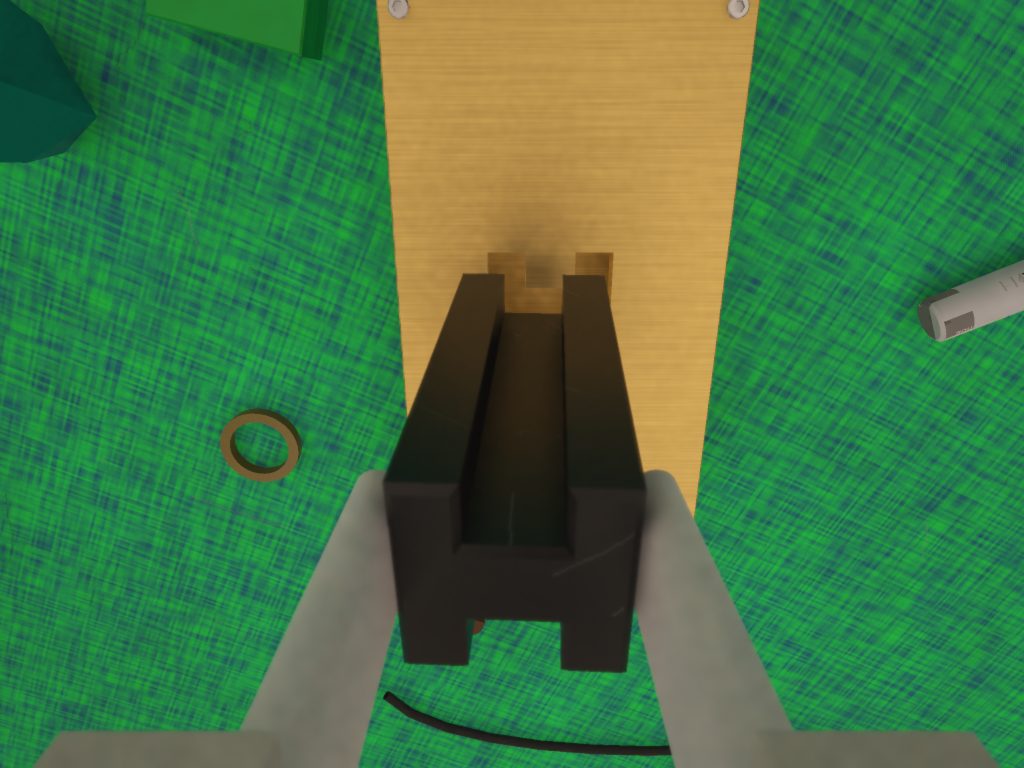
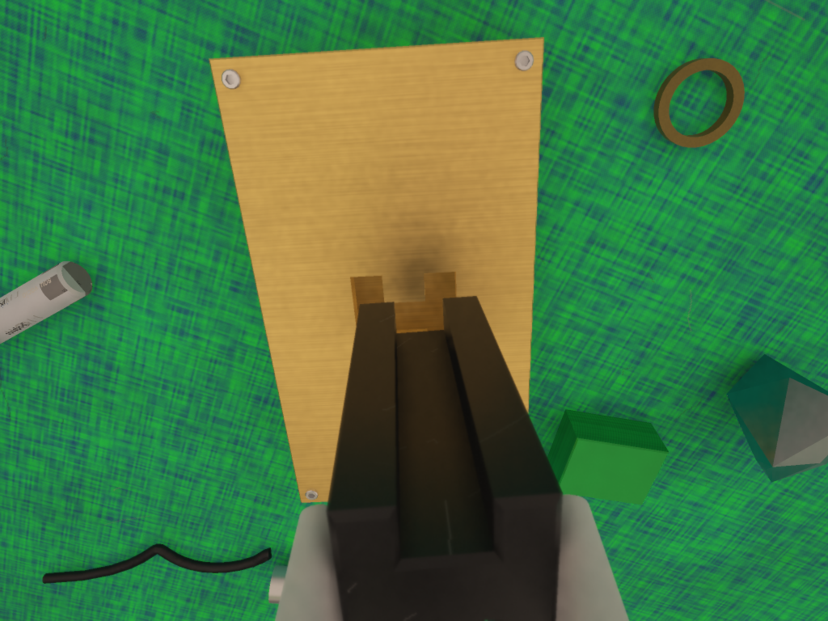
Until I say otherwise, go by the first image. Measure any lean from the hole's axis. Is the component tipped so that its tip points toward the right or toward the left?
Its tip points toward the right.
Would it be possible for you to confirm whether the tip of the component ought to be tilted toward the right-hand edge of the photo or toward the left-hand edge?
It ought to be tilted toward the left-hand edge.
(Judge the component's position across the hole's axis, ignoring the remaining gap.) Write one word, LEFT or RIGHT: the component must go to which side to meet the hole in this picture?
RIGHT
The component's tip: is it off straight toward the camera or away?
Toward, by 4°.
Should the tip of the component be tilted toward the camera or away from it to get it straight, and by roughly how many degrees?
Away from the camera, 4°
